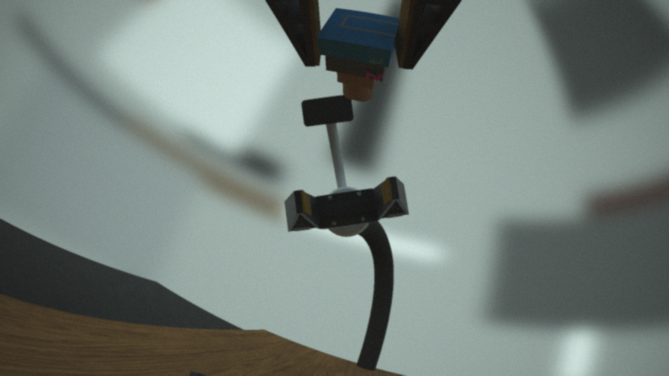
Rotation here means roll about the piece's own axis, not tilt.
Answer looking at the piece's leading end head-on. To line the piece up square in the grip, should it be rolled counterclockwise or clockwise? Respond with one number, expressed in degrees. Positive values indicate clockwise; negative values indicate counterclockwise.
15.5

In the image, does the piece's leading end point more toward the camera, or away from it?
Away
